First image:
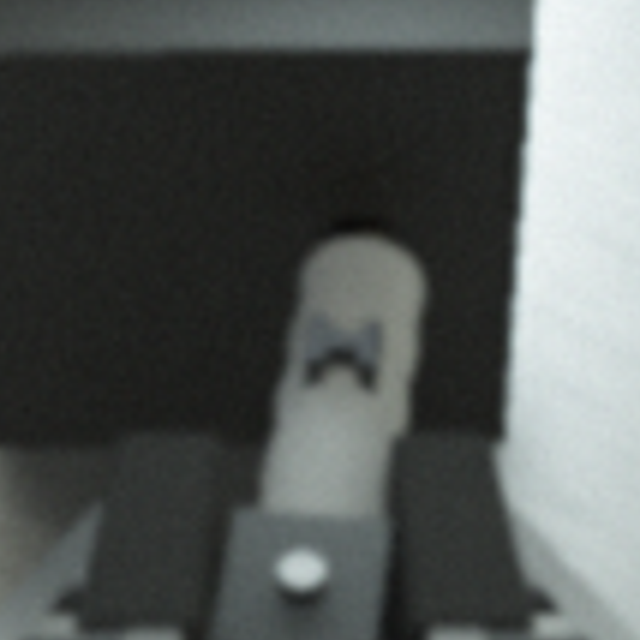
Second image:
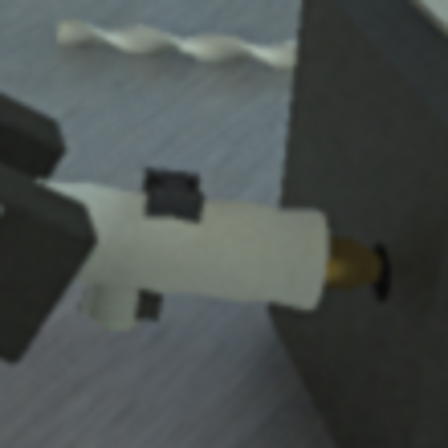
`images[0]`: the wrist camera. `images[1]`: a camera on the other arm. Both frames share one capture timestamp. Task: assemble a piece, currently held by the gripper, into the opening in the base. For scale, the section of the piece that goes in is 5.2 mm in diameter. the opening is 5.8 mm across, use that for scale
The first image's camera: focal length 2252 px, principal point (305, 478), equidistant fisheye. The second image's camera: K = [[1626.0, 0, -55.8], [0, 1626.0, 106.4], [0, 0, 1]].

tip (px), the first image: (369, 241)
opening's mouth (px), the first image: (359, 244)
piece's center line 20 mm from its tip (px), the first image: (344, 396)
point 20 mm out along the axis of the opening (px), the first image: (363, 417)
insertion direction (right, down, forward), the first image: [0.00, -0.74, 0.67]
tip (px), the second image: (376, 267)
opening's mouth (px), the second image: (380, 273)
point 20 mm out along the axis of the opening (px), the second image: (183, 278)
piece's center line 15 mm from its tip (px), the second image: (227, 250)
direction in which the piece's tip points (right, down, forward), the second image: [0.99, 0.12, 0.01]
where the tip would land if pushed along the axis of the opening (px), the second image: (384, 267)
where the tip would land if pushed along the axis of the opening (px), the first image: (369, 235)

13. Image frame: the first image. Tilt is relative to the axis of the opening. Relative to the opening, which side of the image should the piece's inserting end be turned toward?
Left

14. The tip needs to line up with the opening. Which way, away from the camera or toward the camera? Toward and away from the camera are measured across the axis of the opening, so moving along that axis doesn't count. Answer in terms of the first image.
away

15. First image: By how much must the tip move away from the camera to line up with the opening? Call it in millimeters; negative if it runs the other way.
1

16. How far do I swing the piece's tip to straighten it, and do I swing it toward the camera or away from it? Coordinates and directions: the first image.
6°, toward the camera

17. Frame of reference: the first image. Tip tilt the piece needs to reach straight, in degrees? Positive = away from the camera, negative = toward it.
-6°
